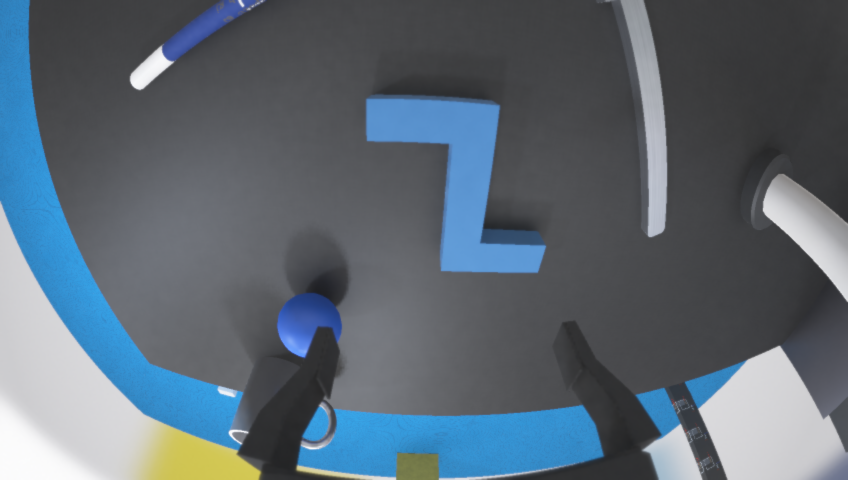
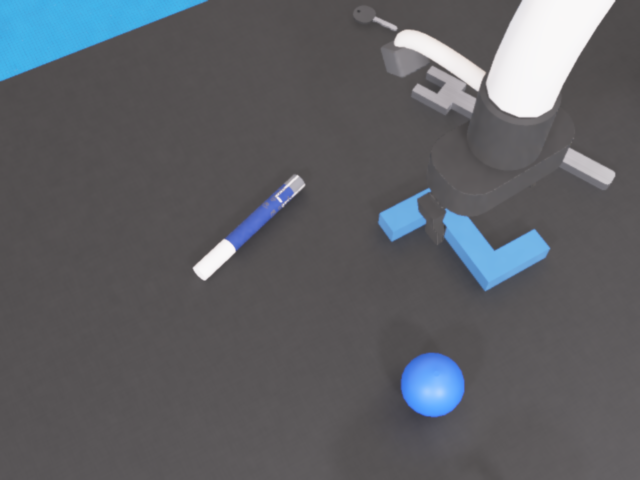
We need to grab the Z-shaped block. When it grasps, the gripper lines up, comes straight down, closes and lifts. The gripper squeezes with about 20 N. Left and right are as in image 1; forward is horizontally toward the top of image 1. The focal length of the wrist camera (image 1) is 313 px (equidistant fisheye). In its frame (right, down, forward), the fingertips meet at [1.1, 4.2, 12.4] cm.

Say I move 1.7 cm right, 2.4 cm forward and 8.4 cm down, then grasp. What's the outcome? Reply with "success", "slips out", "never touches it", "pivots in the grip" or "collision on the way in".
never touches it

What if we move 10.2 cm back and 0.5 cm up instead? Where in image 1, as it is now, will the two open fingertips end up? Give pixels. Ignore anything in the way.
[368, 436] and [510, 433]

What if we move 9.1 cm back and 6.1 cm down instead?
[374, 351] and [499, 349]

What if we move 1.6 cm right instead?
[372, 341] and [586, 331]

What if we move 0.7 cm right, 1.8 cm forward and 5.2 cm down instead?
[365, 237] and [545, 235]

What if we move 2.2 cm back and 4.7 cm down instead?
[359, 299] and [522, 297]

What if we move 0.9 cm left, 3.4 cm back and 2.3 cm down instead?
[340, 344] and [513, 342]

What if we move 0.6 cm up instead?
[334, 349] and [560, 344]

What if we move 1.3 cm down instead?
[342, 317] and [548, 313]
